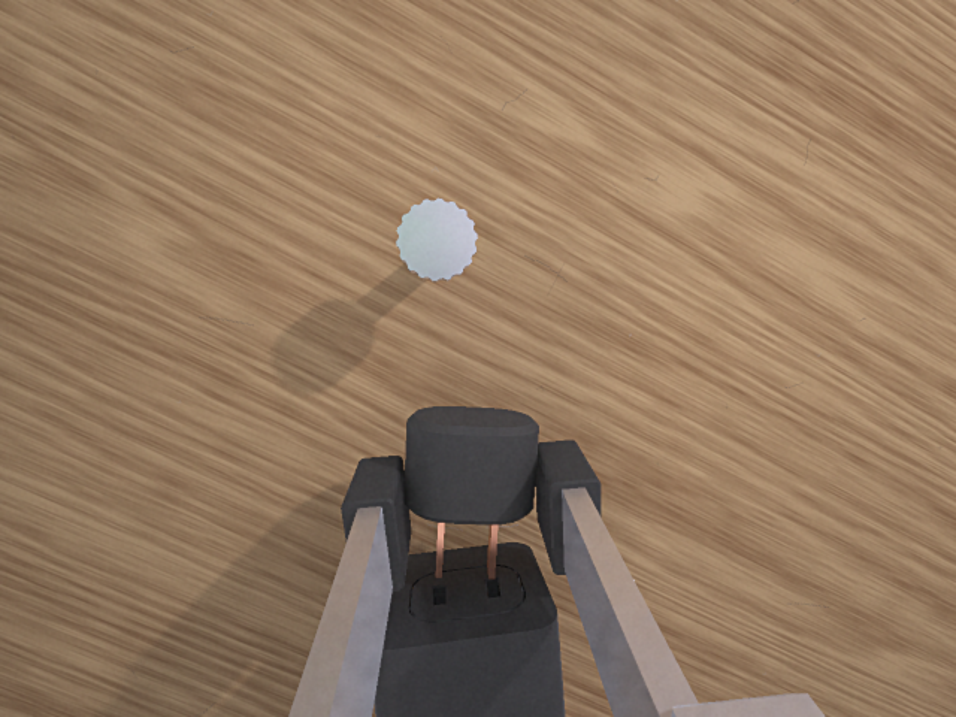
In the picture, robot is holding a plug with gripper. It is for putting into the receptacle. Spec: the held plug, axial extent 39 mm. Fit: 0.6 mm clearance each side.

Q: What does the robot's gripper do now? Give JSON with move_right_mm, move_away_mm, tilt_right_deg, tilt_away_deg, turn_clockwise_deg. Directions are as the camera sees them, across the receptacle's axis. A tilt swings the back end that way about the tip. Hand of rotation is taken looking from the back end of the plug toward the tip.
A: {"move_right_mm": 0.0, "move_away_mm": -4.7, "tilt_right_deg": -8, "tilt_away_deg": 2, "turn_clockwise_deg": -3}
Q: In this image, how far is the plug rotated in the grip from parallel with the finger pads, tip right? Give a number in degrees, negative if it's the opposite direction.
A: -8
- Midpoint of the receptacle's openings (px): (466, 590)
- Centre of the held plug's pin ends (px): (464, 572)
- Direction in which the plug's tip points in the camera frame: [-0.05, 0.99, 0.11]
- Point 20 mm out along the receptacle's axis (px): (459, 509)
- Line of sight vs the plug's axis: 60°
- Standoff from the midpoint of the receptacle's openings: 0.0021 m
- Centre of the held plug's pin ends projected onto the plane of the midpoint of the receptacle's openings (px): (465, 580)
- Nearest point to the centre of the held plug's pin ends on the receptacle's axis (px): (465, 582)
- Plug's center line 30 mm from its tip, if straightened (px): (453, 453)
